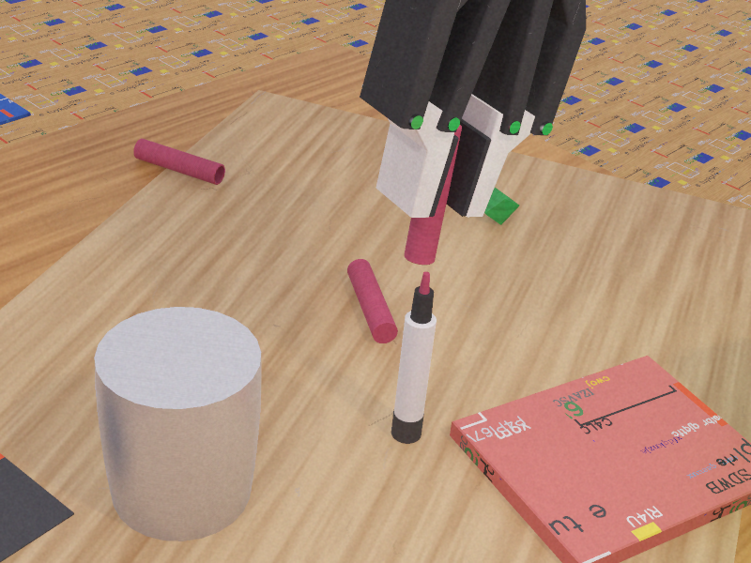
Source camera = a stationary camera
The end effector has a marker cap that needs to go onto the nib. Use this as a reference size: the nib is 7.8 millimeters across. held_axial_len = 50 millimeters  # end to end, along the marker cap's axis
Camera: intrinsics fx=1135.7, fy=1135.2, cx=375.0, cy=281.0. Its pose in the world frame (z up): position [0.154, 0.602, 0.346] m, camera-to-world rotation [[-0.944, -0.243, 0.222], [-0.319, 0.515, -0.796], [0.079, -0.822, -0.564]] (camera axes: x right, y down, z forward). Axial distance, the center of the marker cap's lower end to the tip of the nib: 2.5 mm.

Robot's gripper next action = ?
Tilt the marker cap's rear end 4° left and 10° closer to the camera, pivoting on its lower end. Move the marker cap 3 mm right and 5 mm closer to the camera. Then slide it straight on.
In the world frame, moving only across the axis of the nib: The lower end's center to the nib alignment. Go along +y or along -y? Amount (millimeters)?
4 mm +y
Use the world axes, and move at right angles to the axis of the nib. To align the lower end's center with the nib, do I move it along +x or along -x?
-x
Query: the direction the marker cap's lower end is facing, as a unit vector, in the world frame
[0.03, 0.19, -0.98]
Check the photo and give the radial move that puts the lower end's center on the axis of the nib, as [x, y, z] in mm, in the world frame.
[-4.3, 4.3, 0.0]
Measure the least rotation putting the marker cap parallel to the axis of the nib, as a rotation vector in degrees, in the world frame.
[-11, 2, 0]
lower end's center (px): (419, 258)
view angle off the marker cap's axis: 67°
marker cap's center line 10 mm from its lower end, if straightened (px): (422, 235)
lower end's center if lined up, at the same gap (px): (427, 267)
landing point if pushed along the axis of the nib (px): (418, 264)
